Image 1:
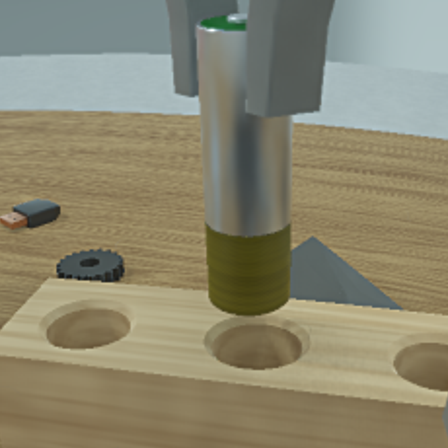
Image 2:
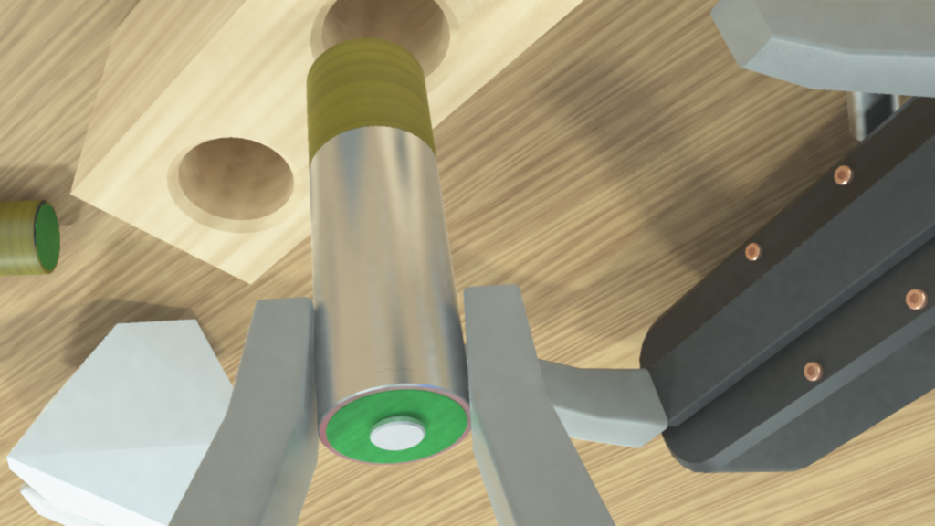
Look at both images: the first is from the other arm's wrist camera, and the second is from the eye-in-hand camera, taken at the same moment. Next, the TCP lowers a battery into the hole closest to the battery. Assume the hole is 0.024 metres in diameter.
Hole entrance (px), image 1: (257, 340)
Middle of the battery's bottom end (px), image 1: (249, 295)
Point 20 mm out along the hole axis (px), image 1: (257, 271)
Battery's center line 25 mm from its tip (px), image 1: (247, 206)
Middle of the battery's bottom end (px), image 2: (365, 84)
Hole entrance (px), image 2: (386, 44)
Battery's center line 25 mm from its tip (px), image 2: (375, 185)
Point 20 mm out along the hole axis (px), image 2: (388, 113)
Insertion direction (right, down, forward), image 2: [-0.08, -0.74, 0.67]
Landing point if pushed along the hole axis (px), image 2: (365, 45)
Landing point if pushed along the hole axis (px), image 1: (249, 333)
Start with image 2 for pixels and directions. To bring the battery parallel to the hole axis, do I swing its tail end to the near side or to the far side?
Near side
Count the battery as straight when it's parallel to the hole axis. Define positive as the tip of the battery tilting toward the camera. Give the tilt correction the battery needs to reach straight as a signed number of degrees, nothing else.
-2.6
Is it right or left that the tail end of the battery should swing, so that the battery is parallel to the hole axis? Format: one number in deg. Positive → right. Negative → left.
-2.9
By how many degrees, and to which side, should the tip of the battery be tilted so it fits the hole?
2.9° to the right
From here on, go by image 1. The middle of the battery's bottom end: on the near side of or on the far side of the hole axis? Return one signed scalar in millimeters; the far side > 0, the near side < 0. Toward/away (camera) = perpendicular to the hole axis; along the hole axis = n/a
3.3
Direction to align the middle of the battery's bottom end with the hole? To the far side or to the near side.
Near side
